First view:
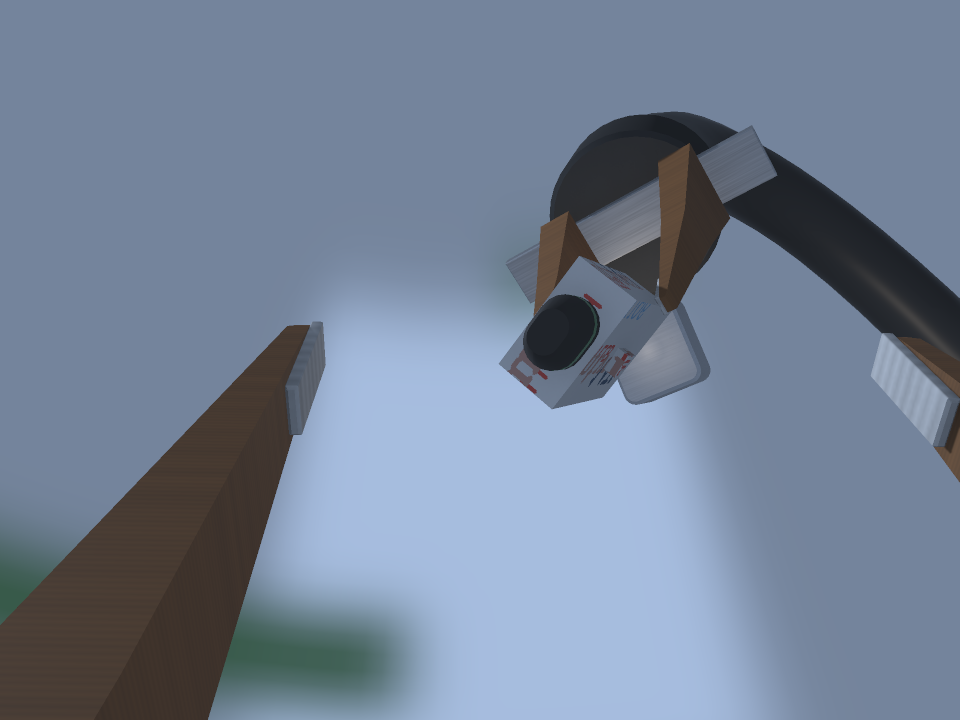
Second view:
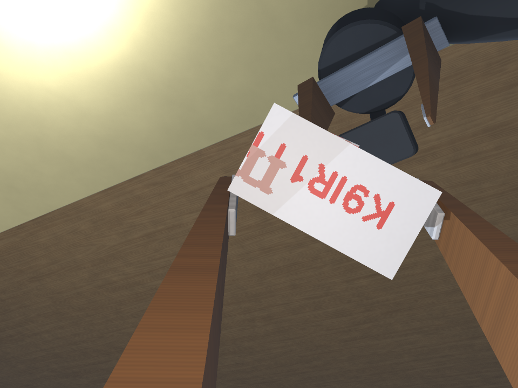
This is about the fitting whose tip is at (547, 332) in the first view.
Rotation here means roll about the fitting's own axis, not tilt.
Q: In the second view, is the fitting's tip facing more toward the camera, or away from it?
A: Away
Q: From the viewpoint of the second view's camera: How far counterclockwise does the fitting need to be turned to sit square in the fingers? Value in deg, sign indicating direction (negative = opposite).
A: +27
